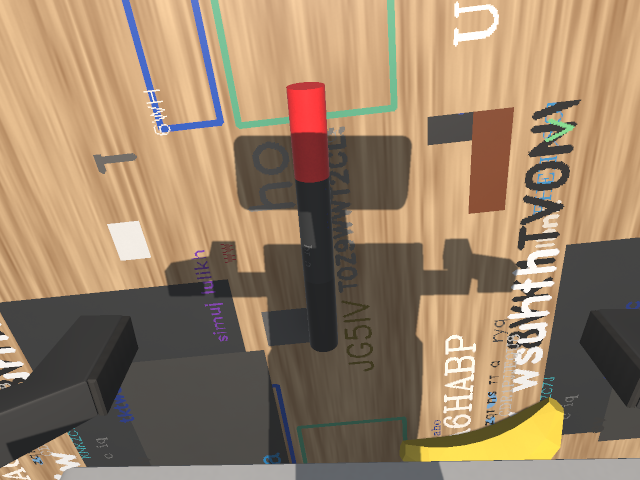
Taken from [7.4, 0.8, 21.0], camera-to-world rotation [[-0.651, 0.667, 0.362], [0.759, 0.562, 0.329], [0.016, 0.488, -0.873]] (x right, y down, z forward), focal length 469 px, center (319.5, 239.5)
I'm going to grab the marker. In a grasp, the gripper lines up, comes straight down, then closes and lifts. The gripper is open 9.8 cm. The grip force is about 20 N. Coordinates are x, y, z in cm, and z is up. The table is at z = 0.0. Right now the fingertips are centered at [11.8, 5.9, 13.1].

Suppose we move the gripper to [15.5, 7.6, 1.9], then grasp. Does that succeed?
No.

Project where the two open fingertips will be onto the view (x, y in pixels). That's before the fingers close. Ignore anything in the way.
[205, 238] and [415, 236]

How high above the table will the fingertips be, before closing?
1.9 cm
